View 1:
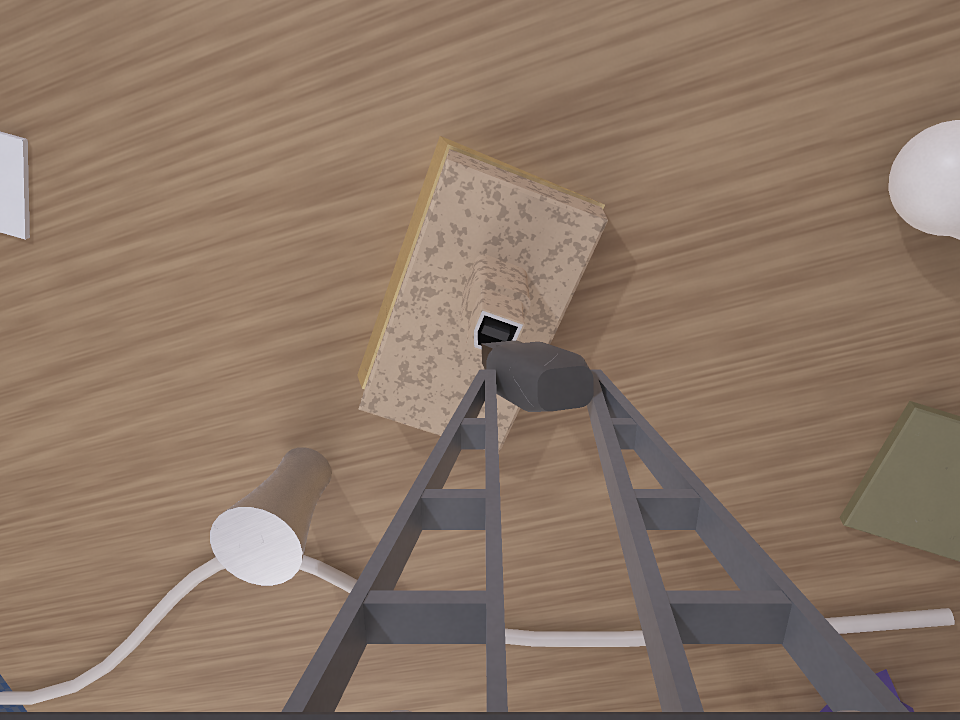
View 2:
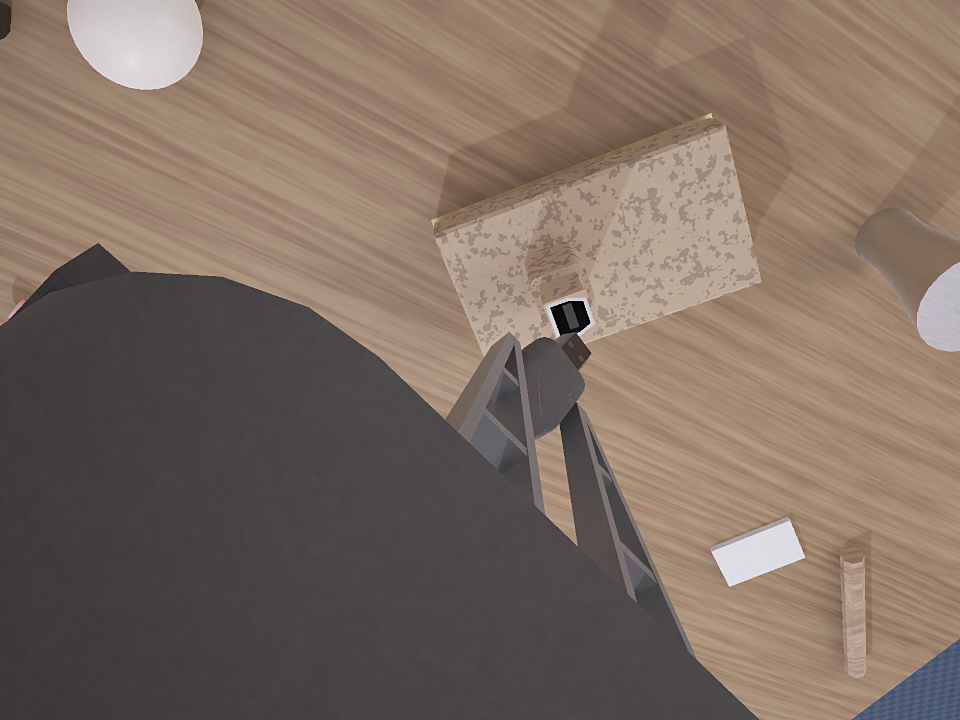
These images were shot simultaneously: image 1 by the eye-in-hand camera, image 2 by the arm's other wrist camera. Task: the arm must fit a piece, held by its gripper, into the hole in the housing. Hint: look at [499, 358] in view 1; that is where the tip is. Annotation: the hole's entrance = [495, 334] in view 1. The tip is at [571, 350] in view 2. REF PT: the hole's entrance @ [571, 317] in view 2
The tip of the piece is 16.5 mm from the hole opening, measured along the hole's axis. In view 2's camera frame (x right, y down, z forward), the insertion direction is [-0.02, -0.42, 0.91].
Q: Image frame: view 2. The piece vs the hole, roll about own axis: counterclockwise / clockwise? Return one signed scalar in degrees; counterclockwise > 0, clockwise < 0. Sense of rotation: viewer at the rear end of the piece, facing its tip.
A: 21

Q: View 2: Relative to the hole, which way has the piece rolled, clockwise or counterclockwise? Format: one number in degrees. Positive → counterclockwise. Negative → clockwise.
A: 21

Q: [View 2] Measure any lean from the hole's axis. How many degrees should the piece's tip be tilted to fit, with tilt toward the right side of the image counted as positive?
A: -23°

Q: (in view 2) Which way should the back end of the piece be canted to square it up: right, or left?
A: It should be canted right.

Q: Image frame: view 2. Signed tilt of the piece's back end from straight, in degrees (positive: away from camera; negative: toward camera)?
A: -12°

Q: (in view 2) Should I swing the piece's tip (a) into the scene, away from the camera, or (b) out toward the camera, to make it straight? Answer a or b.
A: b

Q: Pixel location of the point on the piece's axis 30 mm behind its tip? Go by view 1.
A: [556, 384]

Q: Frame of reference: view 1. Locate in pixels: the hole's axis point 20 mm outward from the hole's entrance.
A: [495, 375]

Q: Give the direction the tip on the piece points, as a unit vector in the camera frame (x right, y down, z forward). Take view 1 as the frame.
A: [-0.32, -0.14, 0.94]

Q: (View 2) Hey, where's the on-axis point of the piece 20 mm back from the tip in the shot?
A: [538, 386]

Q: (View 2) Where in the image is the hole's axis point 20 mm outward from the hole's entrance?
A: [583, 353]

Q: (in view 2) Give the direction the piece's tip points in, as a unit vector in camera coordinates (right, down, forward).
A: [0.41, -0.34, 0.85]

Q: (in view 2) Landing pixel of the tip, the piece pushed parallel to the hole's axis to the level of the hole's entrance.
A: [561, 321]

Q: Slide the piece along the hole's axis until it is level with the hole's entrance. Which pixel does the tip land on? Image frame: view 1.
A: [498, 326]
